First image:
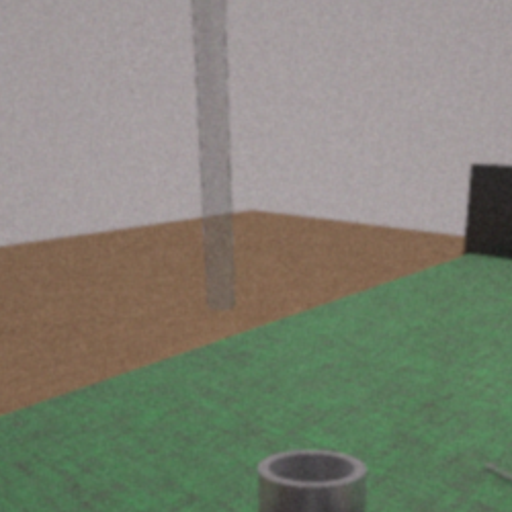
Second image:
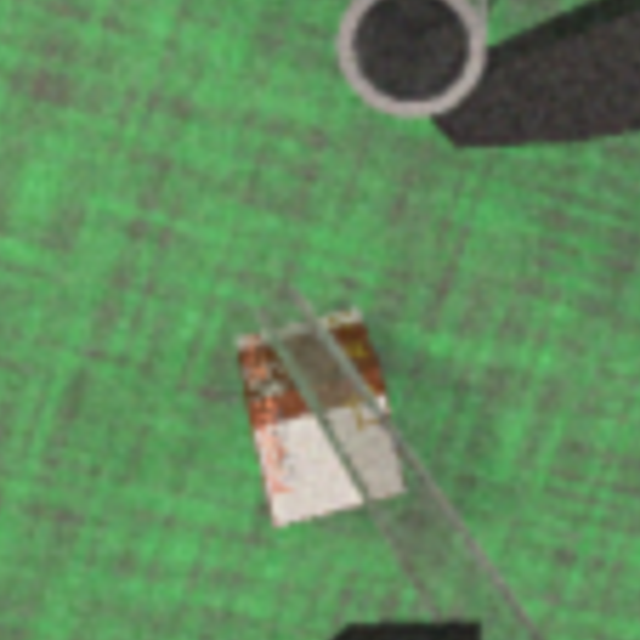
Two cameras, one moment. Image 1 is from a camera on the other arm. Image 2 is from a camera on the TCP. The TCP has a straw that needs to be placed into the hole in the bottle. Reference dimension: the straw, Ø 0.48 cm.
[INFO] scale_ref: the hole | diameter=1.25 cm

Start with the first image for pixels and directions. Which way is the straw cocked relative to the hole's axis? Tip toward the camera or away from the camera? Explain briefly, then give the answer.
If it were straight, the straw would be seen about 86° from end-on
It's seen about 67° from end-on
Its back end leans 86 - 67 = 19° toward the camera, so its tip points away from the camera
Final answer: Away
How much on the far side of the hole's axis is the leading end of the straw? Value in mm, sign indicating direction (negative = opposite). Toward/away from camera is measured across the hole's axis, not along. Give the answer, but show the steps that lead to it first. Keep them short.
The first image: tip at (221, 305), hole at (311, 466)
The second image: tip at (283, 312), hole at (411, 46)
Let g be the gap along the axis, d the offset away from the first image's camera, and s the offset to the right in the first image
s ≈ -14.0 mm
In the first image it looks 26.6 mm out along the axis: 0.95 g + 0.32 d + 0.03 s = 26.6
In the second image it looks -6.6 mm across the axis (right is positive): -0.81 d - 0.59 s = -6.6
Solving: g = 22.3 mm, d = 18.3 mm
Final answer: 18.3
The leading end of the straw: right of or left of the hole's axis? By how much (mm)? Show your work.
Tip at (221, 305), hole at (311, 466)
Gap along the axis ≈ 22.2 mm
Pushed straight in, it lands at (222, 432)
Its miss has a component of 88.3 px left
Scale that way ≈ 6.3 px/mm
Offset = 88.3 / 6.3 = 14.0 mm
Final answer: Left, 14.0 mm
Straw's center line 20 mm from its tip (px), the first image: (216, 188)
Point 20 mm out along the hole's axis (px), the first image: (311, 328)
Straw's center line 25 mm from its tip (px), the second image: (337, 397)
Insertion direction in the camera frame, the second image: [-0.01, -0.25, 0.97]
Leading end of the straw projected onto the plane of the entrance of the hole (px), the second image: (310, 227)
